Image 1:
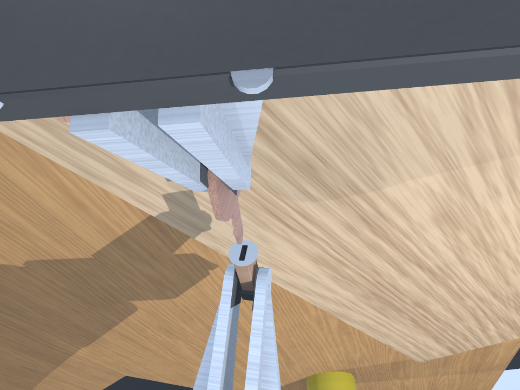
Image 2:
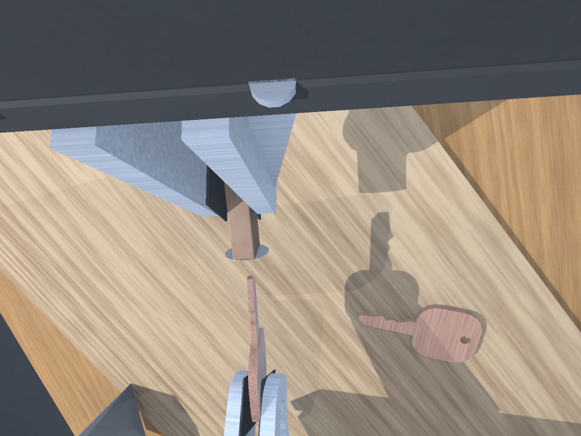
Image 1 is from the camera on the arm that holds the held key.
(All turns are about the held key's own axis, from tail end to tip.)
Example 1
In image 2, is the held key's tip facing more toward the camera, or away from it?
Toward

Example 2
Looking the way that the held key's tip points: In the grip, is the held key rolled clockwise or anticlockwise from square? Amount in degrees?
Clockwise, 11 deg

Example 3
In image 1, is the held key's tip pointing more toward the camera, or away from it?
Away
